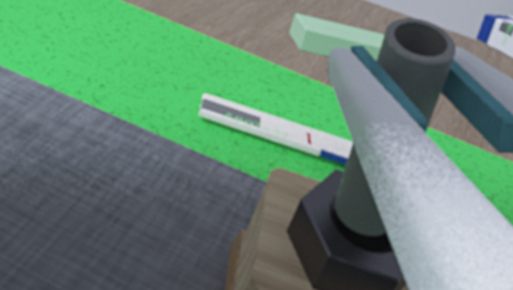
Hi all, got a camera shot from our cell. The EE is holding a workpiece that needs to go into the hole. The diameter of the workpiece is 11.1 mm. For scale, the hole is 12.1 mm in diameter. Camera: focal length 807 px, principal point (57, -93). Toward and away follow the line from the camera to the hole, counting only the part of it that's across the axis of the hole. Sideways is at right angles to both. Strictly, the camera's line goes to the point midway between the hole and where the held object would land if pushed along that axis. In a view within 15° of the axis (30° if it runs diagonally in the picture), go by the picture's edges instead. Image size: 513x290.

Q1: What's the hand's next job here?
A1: Swing the workpiece's tail end 5 degrees right and 4 degrees to the far side, pivoting on its tip. Shift the workpiece 1.1 mm right. Then guide it straight in.
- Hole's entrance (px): (365, 220)
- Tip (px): (364, 210)
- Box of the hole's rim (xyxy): [335, 194, 396, 248]
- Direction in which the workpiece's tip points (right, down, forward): [0.01, 0.83, 0.56]
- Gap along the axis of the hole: 2.5 mm
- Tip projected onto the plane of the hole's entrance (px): (360, 218)
